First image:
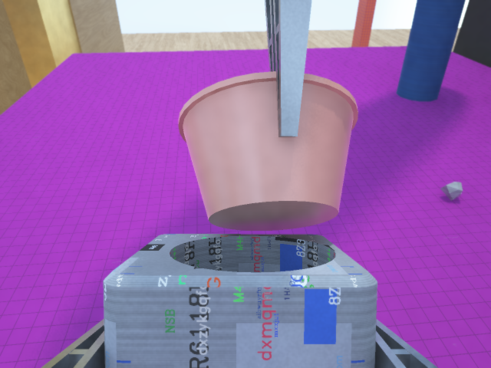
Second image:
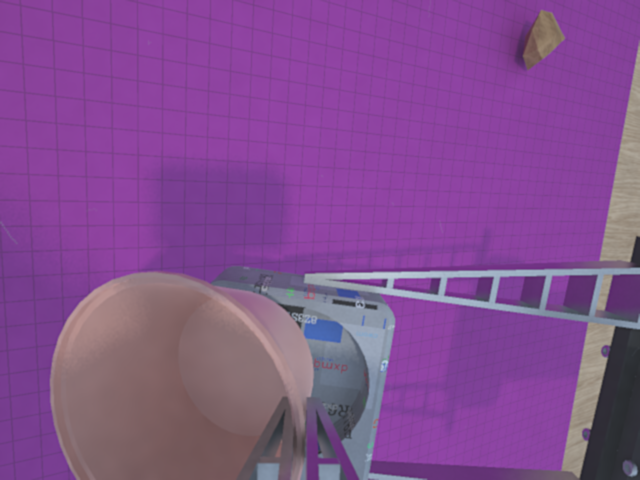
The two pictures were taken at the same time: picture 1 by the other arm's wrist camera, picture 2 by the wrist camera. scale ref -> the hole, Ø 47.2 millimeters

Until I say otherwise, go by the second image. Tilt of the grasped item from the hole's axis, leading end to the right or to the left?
right
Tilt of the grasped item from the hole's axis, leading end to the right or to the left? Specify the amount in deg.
right, 20°
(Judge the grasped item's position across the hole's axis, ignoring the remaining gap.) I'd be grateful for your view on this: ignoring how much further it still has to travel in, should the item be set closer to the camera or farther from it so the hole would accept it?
farther
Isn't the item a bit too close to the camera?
Yes
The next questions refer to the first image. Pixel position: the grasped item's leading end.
(272, 218)
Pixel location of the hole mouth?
(252, 250)
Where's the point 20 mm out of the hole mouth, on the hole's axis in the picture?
(252, 181)
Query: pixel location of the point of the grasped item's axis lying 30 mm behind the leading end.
(267, 135)
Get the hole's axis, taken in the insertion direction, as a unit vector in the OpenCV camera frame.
[-0.01, 1.00, 0.06]
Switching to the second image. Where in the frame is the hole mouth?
(289, 384)
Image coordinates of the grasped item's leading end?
(241, 364)
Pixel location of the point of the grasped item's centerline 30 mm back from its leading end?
(175, 411)
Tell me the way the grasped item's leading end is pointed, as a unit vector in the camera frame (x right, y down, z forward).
[0.32, -0.11, 0.94]
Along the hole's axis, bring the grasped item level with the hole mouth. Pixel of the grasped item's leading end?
(245, 355)
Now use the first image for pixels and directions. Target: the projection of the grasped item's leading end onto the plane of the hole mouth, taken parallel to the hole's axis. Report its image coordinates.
(272, 240)
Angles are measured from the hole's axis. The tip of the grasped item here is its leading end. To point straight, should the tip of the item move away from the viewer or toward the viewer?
away
